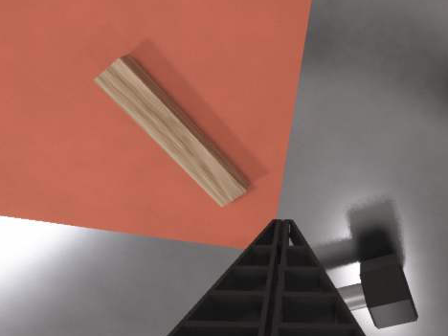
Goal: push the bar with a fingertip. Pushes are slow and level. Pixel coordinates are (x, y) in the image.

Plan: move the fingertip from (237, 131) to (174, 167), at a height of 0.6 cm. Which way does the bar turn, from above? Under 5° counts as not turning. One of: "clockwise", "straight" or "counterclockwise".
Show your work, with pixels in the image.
In the image, it goes mostly left.
The center of mass is at (178, 136).
The push's line passes below the center of mass.
Pushing left, below the center of mass, turns it clockwise.
Answer: clockwise
